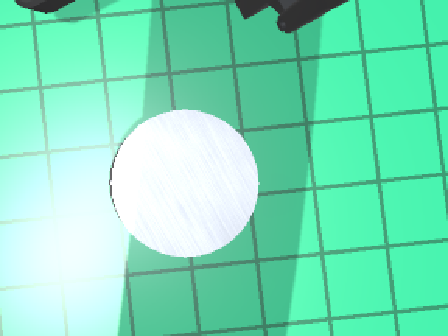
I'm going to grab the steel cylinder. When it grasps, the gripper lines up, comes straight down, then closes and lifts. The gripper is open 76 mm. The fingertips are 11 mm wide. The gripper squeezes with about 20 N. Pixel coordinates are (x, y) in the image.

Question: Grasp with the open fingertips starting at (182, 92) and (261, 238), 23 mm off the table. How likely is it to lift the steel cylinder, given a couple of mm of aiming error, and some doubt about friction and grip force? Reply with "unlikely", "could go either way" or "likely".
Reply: could go either way
